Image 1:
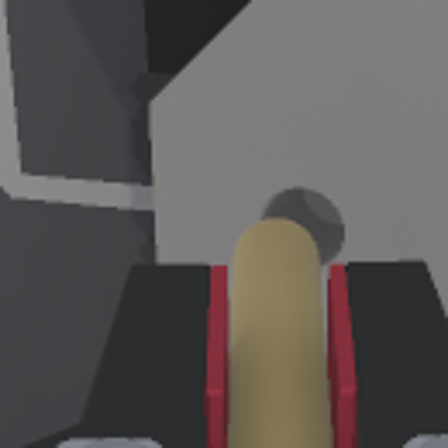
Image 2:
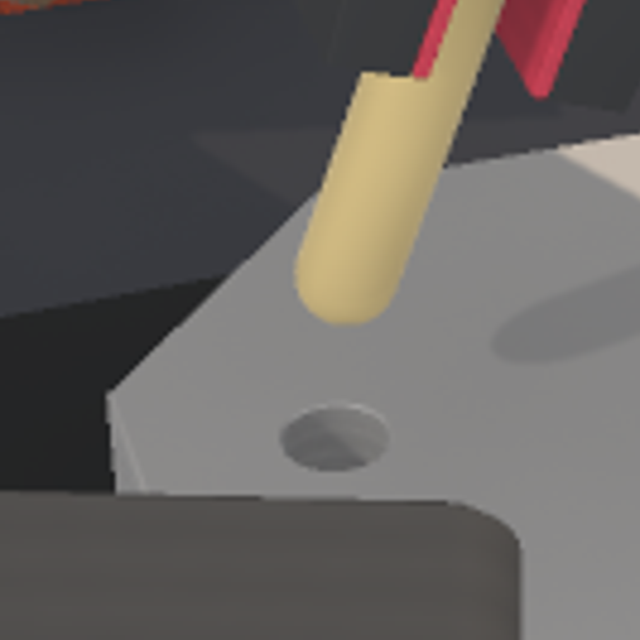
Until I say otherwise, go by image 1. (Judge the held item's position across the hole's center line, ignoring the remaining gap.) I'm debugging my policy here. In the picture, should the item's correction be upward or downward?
Downward

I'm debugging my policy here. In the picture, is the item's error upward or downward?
Upward

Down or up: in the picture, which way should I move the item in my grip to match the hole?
down

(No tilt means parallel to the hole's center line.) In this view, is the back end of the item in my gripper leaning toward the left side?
No

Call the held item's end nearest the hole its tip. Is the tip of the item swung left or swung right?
It's swung left.
